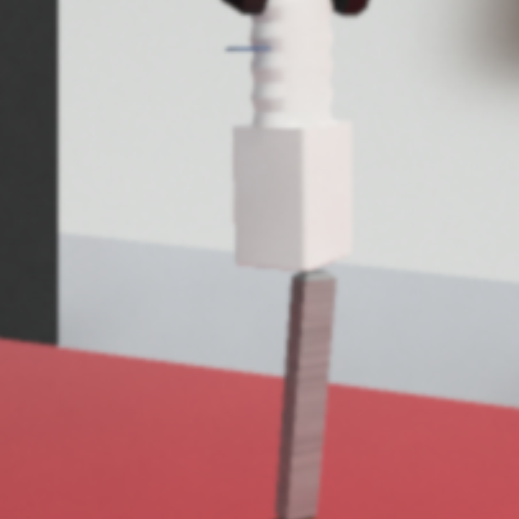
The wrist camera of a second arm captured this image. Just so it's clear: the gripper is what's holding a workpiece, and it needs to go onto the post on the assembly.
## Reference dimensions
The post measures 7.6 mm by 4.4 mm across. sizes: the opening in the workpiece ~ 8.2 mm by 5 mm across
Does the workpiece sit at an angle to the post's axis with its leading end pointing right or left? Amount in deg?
5 degrees right

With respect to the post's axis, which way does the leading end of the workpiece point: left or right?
right

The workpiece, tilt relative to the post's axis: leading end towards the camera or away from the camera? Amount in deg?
1 degree towards

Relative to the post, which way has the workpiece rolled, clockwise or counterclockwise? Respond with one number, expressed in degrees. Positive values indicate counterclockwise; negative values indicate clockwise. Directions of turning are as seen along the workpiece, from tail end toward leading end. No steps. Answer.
25

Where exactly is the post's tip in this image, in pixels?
(314, 271)

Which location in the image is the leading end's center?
(294, 259)

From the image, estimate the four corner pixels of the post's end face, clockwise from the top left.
(299, 271), (322, 269), (329, 272), (306, 274)

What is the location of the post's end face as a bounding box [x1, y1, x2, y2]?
[299, 269, 329, 274]

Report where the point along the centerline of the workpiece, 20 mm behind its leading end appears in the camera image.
(293, 150)

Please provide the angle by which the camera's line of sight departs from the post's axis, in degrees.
77

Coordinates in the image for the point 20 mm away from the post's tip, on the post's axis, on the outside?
(323, 165)

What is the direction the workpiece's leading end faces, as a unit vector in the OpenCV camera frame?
[0.02, 0.96, 0.29]

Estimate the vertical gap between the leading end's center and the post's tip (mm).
2.5

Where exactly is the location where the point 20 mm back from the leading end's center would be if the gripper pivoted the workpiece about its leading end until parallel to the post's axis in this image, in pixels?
(302, 151)

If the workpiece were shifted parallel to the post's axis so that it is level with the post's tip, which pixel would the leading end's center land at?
(293, 272)

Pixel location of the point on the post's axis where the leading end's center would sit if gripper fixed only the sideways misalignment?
(315, 258)
